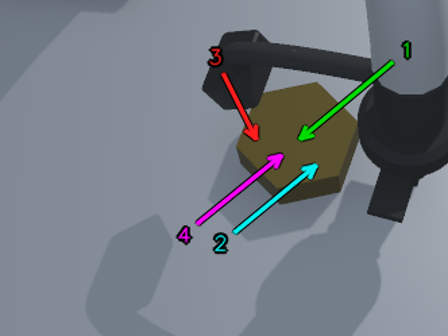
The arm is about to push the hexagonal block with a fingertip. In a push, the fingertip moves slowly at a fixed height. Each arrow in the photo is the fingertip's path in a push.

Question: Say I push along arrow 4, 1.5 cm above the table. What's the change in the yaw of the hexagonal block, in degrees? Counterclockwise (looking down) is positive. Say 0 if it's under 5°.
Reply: 0
